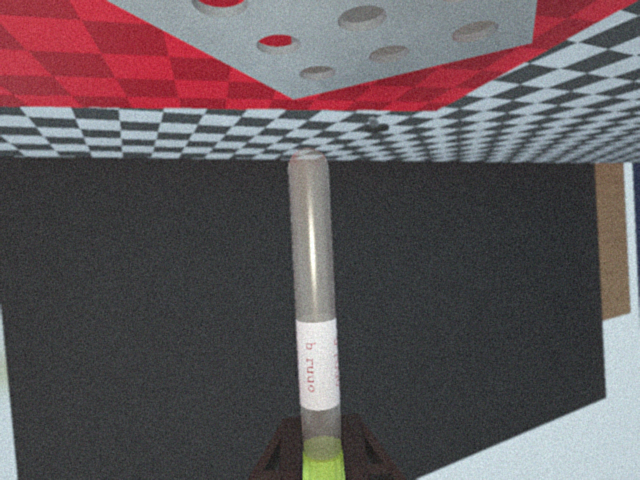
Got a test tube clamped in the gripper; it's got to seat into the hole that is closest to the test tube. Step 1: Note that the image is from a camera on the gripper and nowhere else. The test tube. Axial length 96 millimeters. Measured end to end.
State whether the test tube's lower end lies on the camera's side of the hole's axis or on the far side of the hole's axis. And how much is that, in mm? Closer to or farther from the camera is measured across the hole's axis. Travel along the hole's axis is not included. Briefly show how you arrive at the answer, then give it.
Tip at (307, 148), hole at (278, 45)
Gap along the axis ≈ 29.5 mm
Pushed straight in, it lands at (299, 41)
Its miss has a component of 2.8 px towards the camera
Scale that way ≈ 1.69 px/mm
Offset = 2.8 / 1.69 = 1.7 mm
So: Camera's side, 1.7 mm

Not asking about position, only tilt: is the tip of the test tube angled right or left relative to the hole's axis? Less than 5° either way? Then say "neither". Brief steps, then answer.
Tip at (307, 148)
50 mm back along its center line: (316, 326)
If it were straight, that would be at (320, 326)
The difference has a component of 3.9 px left
At about 3.54 px/mm, that's 3.9 / 3.54 = 1.1 mm
Its rear end leans asin(1.1 / 50) = 1° that way, so its tip points right
So: neither

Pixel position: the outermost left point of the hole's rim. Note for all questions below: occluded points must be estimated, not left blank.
(256, 46)

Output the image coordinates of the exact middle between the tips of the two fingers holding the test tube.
(321, 424)

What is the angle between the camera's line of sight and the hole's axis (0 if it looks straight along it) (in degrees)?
65°

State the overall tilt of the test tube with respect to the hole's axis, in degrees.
1°
